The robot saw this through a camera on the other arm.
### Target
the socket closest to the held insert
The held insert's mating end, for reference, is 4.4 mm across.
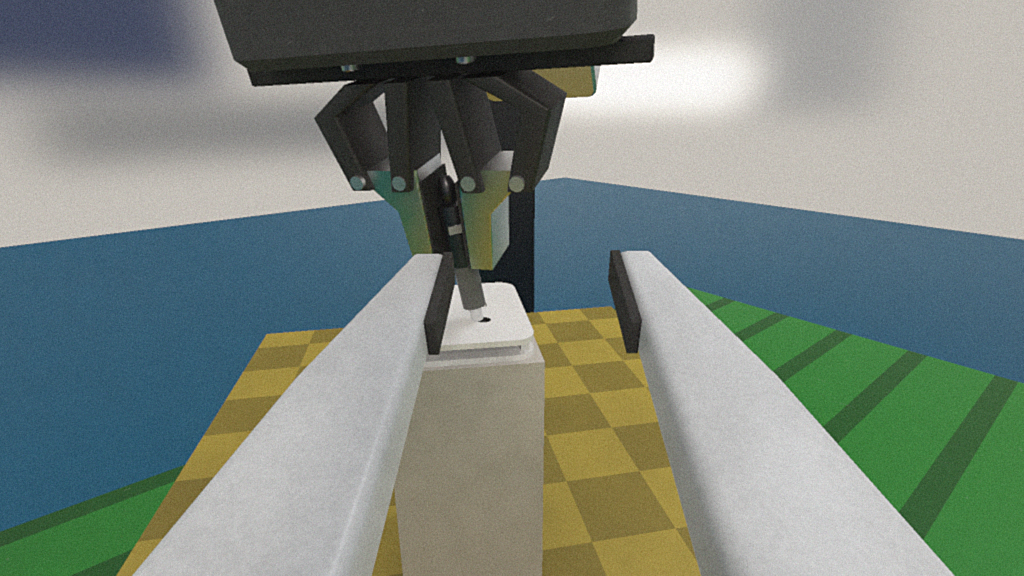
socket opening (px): (484, 319)
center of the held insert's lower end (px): (477, 318)
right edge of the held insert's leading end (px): (483, 317)
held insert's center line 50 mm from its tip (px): (446, 184)
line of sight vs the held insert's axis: 66 degrees
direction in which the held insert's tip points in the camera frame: [0.18, 0.91, 0.36]
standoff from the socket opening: 0.5 mm
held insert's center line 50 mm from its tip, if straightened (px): (473, 180)
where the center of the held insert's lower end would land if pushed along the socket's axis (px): (477, 320)

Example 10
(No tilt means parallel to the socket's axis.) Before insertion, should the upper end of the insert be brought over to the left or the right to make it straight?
right

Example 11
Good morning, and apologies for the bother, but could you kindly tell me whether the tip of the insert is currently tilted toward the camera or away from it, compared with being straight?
Away
